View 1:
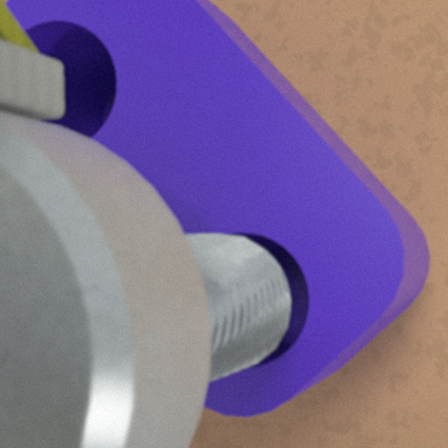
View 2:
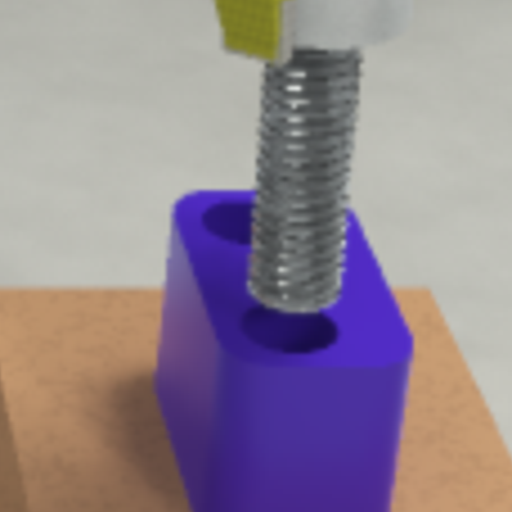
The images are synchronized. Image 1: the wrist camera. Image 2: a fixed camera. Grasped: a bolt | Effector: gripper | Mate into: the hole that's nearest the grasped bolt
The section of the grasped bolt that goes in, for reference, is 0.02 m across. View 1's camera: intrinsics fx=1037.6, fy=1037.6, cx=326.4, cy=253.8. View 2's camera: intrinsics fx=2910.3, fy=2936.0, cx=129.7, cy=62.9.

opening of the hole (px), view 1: [242, 300]
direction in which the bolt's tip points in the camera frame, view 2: [-0.05, 0.91, 0.41]
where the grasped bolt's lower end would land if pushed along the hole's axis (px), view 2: [289, 327]
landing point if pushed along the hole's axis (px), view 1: [243, 300]
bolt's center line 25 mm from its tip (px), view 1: [164, 313]
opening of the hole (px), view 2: [289, 327]

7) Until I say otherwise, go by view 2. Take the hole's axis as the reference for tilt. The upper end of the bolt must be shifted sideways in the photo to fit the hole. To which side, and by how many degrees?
Right, 2°

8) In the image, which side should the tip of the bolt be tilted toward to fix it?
Left
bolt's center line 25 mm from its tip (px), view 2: [302, 182]
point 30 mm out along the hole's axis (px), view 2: [304, 199]
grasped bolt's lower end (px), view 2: [294, 290]
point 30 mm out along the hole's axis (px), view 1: [180, 309]
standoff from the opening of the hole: 9 mm

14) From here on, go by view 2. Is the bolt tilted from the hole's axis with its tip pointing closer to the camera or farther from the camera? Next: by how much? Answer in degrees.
0 degrees

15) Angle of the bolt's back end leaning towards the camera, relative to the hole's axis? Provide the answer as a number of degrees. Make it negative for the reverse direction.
0
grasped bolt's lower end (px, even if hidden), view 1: [227, 302]
